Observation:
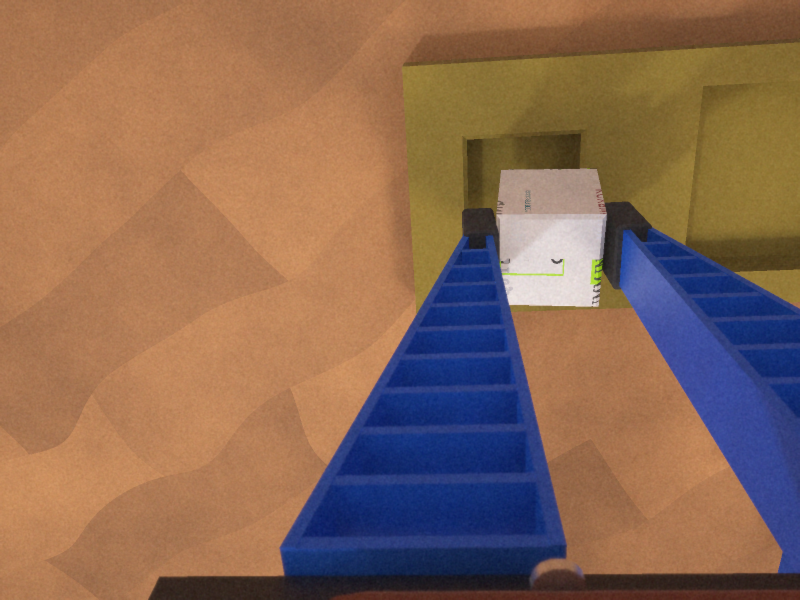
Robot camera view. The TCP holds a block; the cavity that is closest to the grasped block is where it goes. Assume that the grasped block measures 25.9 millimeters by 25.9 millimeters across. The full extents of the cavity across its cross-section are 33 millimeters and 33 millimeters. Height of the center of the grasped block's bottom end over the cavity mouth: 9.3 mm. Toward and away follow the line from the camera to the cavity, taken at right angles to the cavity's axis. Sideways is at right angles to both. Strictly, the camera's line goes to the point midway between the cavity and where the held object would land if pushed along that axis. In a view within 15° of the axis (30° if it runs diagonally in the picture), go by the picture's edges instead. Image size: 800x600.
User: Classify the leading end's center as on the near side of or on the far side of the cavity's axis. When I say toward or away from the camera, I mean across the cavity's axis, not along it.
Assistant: Far side
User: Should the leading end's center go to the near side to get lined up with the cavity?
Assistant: Yes
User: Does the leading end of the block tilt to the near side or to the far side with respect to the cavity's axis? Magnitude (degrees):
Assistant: 4° to the near side
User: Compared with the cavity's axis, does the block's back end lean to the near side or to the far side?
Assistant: Far side
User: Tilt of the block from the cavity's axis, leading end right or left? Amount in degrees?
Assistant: 10° right
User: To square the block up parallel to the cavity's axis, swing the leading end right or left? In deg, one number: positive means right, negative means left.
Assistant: -10
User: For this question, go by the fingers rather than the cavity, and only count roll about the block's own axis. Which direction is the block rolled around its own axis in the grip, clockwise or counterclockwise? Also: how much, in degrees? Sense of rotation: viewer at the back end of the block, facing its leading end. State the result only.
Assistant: 0°
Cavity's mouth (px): (523, 193)
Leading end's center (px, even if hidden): (546, 210)
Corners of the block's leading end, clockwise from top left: (504, 171), (592, 170), (586, 248), (504, 247)
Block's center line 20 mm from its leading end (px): (547, 242)
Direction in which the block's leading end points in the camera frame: [0.16, -0.52, 0.84]
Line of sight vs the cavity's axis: 16°
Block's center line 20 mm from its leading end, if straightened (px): (557, 232)
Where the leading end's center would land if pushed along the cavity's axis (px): (542, 202)
